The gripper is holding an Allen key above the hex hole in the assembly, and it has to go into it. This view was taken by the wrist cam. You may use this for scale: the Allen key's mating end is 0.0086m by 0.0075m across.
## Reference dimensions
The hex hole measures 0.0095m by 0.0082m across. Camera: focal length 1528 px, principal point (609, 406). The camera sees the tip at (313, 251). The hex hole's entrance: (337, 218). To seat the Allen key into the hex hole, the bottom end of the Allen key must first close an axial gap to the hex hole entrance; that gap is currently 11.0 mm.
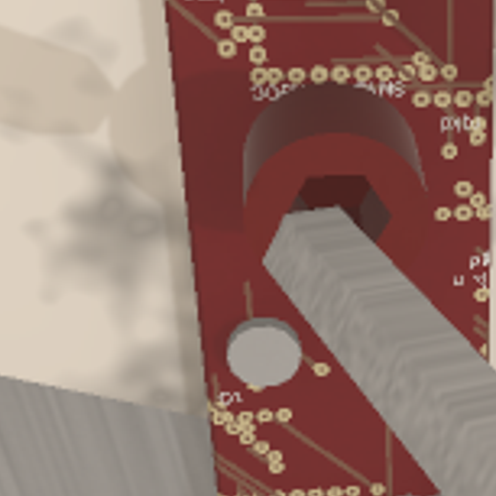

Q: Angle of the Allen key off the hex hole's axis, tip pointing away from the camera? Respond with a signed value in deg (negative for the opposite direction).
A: 5

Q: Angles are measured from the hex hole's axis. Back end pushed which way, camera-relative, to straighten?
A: Away from the camera.

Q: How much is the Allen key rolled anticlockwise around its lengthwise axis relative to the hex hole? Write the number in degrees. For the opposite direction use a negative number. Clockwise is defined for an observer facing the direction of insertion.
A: 0

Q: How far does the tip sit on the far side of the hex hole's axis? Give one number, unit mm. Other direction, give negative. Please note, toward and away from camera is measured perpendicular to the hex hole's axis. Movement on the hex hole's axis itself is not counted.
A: -2.8

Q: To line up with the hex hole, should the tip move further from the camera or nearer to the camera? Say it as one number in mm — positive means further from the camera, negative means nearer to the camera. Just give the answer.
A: 2.8

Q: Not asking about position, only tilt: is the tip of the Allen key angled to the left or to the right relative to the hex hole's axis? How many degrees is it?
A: 16 degrees left
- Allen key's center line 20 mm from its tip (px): (400, 353)
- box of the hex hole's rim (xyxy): [285, 174, 389, 260]
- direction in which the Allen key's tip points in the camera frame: [-0.46, -0.44, 0.78]
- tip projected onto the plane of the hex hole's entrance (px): (308, 191)
